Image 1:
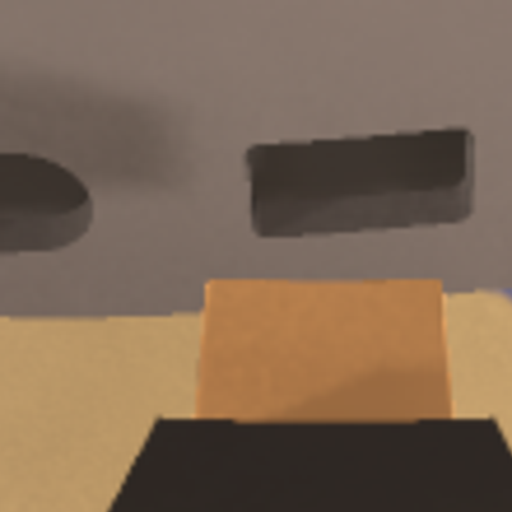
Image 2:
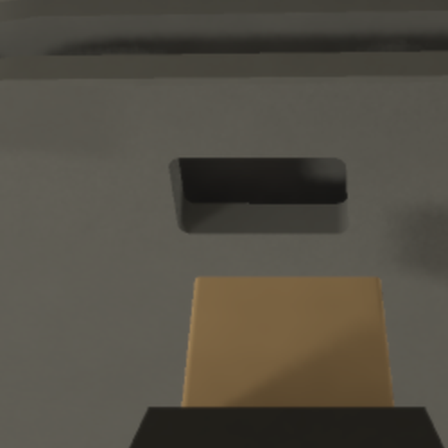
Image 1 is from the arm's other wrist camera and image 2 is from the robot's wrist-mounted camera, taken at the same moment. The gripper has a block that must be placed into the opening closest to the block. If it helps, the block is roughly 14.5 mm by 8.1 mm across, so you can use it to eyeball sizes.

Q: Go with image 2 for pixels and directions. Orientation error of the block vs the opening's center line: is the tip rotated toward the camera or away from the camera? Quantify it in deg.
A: 1.0 degrees away

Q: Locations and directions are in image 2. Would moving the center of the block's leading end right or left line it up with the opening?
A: left

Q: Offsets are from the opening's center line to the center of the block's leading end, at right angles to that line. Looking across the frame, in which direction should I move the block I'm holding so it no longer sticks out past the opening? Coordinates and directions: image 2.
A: To the left.

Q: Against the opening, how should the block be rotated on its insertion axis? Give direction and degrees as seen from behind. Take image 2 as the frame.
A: Anticlockwise 3.3°

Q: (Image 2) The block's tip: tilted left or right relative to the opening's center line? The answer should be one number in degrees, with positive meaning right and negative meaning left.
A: -3.1

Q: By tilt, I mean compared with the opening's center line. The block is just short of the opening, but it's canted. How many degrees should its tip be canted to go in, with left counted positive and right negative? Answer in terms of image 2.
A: -3.1°

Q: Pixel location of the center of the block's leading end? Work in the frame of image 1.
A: (324, 319)

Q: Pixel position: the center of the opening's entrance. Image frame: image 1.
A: (361, 185)

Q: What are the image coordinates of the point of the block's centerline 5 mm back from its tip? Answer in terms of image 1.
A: (324, 381)

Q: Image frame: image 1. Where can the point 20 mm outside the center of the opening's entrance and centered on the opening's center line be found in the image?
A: (386, 416)

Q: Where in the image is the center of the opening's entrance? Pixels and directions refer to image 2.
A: (259, 196)

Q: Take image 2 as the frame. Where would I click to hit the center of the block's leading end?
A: (287, 310)

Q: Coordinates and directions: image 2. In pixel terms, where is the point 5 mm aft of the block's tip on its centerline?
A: (287, 368)

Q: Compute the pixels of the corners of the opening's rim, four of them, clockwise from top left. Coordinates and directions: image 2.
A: (167, 157), (345, 157), (348, 234), (179, 233)

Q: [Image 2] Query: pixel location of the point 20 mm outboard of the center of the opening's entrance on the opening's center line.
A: (237, 408)

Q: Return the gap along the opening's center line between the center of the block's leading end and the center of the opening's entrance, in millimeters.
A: 11.9

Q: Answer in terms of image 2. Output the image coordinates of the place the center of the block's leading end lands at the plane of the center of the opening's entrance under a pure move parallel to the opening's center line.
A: (294, 196)

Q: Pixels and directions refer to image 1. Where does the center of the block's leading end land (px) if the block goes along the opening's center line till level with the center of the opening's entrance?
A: (315, 189)
